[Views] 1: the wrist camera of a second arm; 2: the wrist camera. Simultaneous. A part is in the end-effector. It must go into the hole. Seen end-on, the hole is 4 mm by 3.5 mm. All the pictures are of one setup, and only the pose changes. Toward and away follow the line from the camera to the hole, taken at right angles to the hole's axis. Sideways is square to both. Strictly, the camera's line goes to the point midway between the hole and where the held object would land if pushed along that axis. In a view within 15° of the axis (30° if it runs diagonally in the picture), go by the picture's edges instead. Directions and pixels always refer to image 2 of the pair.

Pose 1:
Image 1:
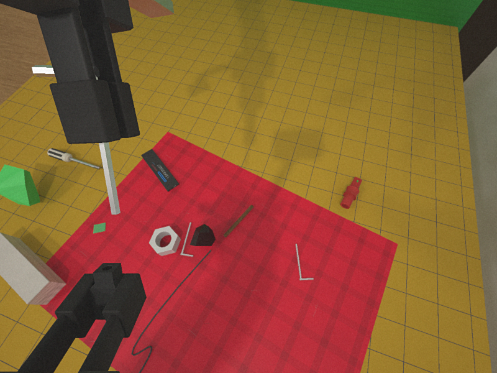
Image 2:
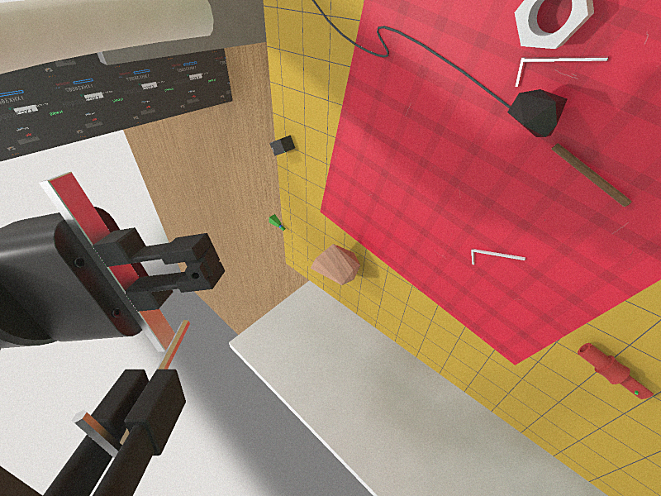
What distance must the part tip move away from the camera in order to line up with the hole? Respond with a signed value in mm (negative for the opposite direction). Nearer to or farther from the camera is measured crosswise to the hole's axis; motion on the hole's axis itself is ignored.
-5.4
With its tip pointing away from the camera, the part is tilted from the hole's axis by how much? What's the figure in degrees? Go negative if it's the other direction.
-3
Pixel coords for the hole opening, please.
(195, 276)
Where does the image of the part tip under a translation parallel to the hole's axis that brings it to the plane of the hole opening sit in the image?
(201, 287)

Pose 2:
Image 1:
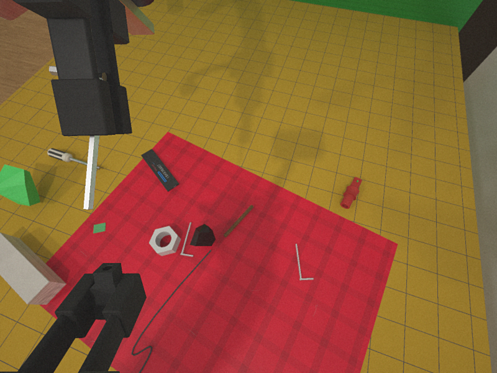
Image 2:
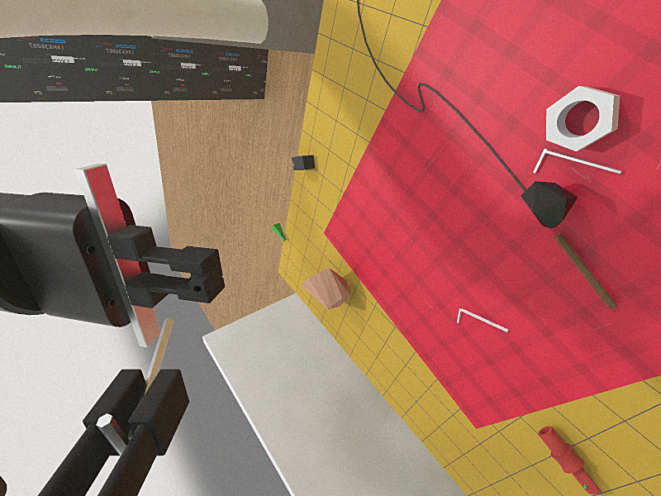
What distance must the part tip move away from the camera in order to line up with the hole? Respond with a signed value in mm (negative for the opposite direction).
1.7
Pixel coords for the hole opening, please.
(197, 289)
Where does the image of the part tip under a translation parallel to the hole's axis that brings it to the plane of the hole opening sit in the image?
(194, 284)

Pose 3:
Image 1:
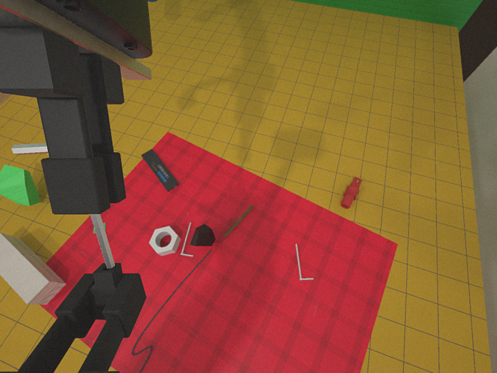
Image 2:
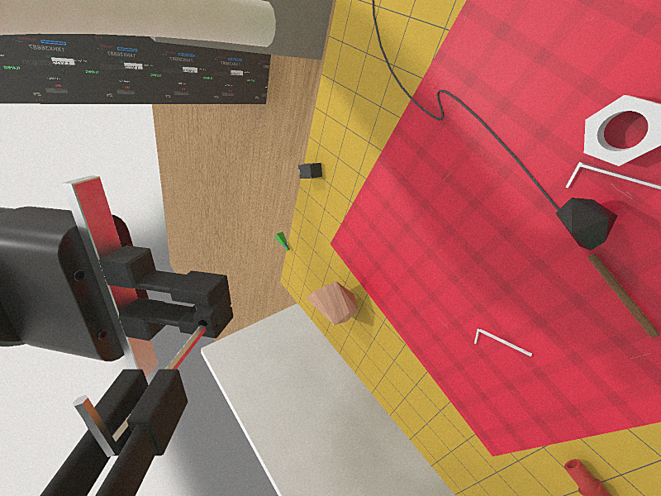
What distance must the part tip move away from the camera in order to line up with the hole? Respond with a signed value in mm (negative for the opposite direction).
-1.5
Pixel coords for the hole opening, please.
(202, 323)
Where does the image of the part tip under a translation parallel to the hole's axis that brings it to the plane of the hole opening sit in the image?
(203, 326)

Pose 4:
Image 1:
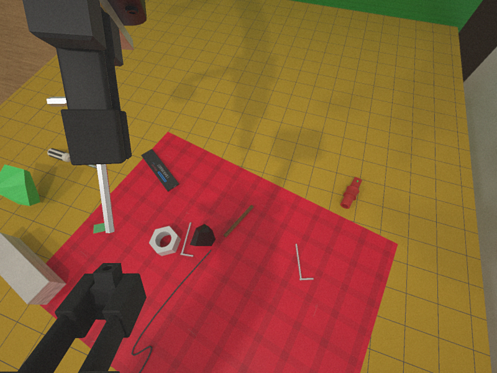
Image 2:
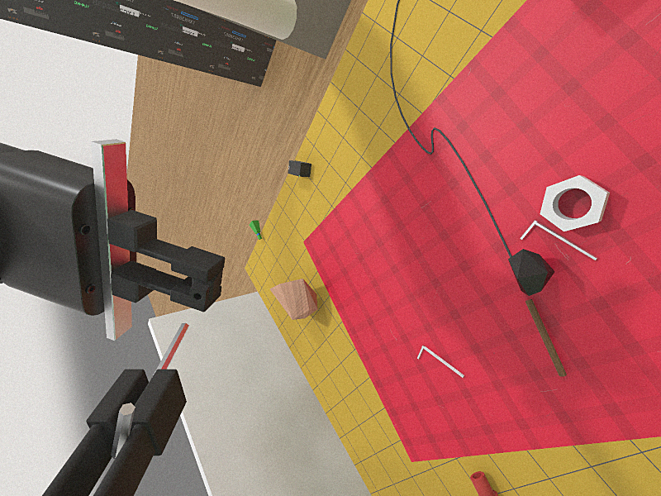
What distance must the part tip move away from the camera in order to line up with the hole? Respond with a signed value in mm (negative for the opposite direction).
-2.7
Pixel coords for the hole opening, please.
(197, 296)
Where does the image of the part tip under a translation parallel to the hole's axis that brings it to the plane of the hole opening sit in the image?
(198, 302)

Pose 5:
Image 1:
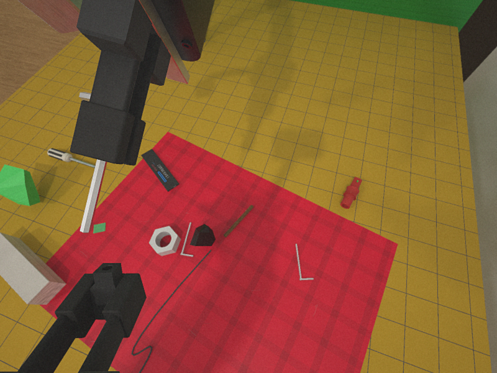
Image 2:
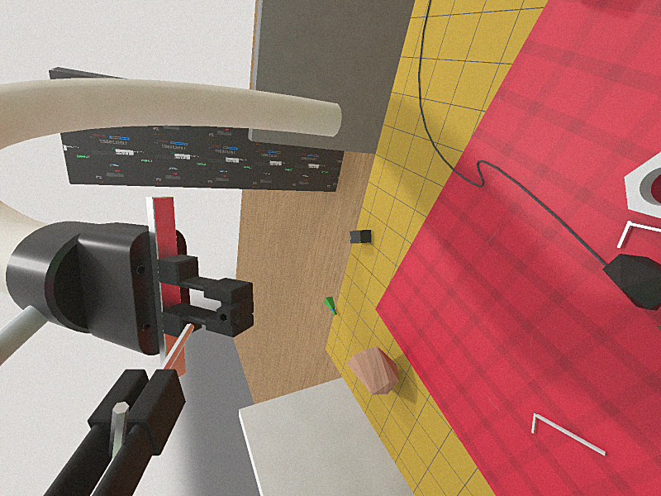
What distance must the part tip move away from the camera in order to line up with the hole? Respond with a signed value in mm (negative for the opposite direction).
-1.2
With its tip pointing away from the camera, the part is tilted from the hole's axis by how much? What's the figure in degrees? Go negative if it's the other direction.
1
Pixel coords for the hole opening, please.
(223, 317)
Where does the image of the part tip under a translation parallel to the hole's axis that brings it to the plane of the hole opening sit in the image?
(215, 310)
